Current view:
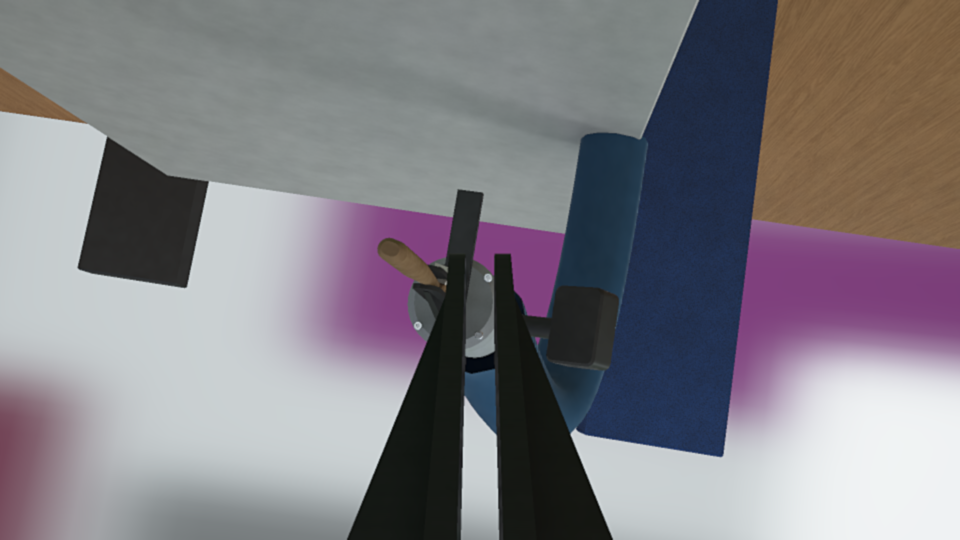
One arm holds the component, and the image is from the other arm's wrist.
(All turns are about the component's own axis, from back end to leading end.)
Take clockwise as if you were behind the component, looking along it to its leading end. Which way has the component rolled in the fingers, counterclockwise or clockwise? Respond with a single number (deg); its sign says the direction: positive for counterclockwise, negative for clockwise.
13
